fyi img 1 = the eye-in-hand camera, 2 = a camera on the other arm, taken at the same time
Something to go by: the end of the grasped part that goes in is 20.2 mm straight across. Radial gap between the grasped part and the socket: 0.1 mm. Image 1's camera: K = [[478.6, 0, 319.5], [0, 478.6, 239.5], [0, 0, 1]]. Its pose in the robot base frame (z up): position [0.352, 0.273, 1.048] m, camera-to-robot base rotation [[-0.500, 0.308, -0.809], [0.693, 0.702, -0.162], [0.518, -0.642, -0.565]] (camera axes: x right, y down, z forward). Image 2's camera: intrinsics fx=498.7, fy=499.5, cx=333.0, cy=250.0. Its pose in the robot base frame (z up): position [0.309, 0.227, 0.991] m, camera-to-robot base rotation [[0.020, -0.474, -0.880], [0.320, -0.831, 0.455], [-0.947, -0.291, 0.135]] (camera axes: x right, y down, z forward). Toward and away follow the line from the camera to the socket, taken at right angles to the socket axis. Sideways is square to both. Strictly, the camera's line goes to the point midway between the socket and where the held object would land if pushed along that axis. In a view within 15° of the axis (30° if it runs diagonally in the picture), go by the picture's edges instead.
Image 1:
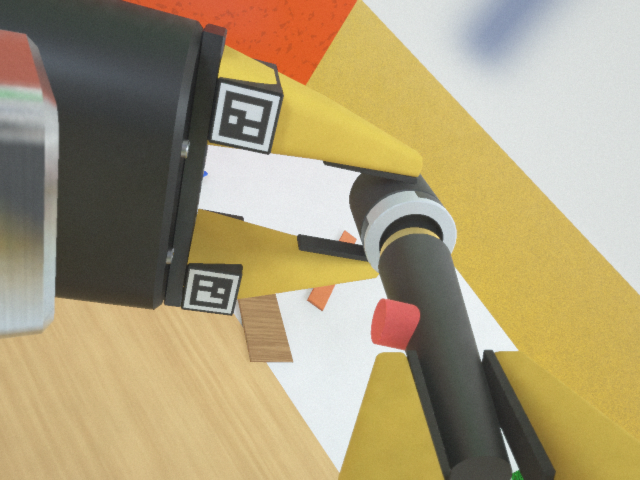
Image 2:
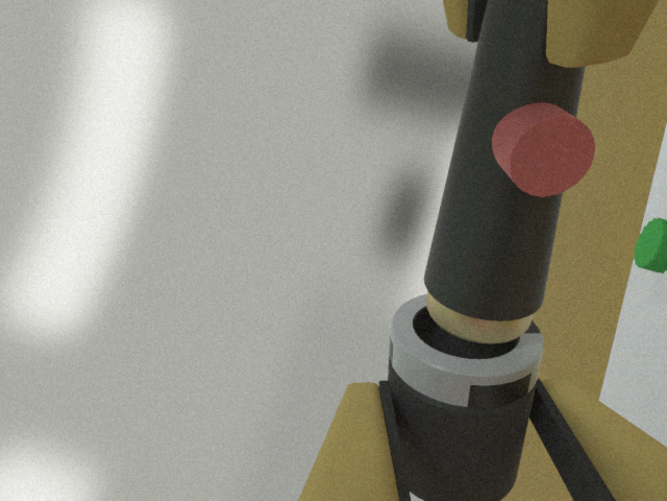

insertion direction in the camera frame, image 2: [0.01, 0.91, 0.42]
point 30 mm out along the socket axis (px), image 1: (440, 300)
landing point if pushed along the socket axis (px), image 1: (408, 247)
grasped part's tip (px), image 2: (476, 311)
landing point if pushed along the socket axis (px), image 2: (474, 327)
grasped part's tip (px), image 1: (411, 254)
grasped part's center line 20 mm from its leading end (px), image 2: (495, 221)
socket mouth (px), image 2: (465, 327)
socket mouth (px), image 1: (411, 243)
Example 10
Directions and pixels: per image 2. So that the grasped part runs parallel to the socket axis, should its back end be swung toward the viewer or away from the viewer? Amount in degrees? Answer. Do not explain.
away, 5°
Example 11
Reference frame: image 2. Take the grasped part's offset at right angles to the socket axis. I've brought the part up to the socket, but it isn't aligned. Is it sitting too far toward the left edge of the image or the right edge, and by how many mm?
The right edge, 2 mm
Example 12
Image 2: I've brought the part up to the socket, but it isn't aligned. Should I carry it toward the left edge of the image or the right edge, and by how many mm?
The left edge, 2 mm
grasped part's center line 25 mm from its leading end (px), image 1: (426, 302)
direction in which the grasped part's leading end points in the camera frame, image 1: [0.00, -0.50, 0.86]
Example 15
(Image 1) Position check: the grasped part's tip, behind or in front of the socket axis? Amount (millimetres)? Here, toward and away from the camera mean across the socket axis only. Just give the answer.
behind, 1 mm
